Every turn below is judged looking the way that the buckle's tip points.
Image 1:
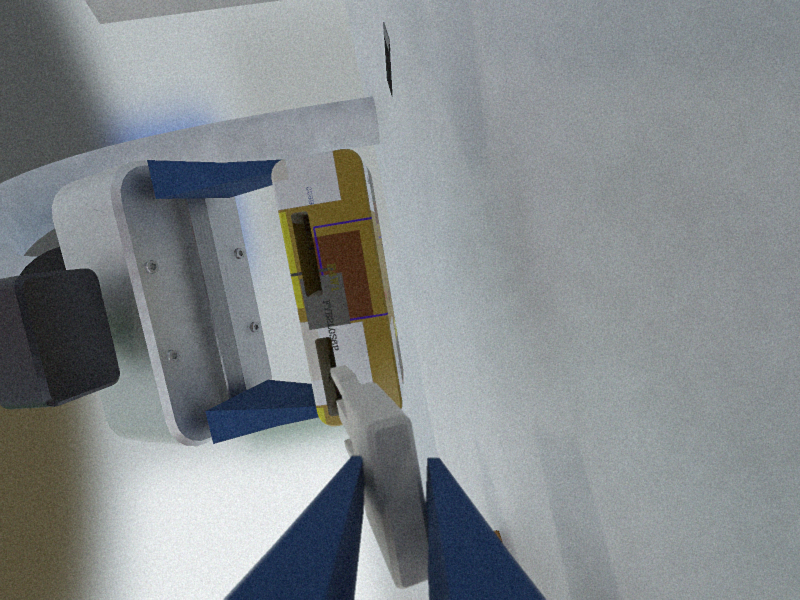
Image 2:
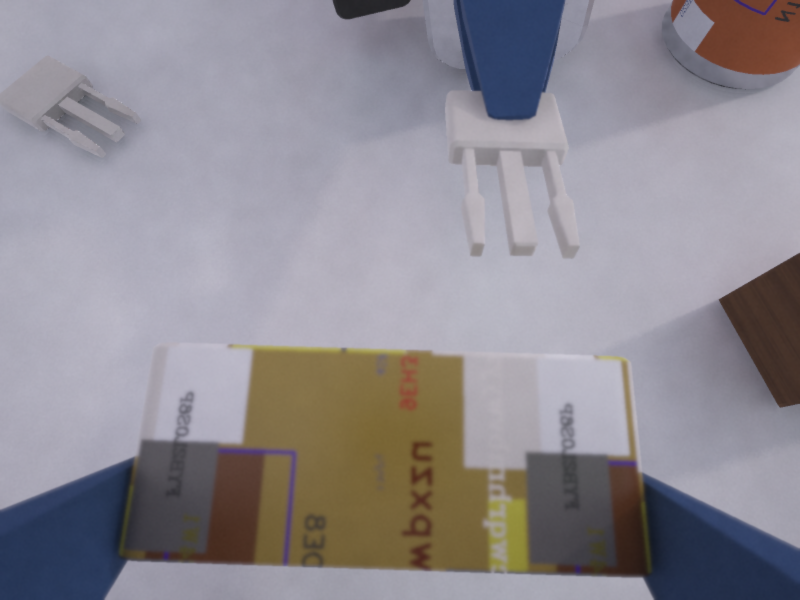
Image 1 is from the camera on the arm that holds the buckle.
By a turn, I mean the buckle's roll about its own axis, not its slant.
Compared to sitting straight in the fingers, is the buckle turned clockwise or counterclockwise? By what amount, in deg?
11° counterclockwise

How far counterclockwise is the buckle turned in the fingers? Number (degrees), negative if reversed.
11

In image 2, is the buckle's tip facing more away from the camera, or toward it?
Toward
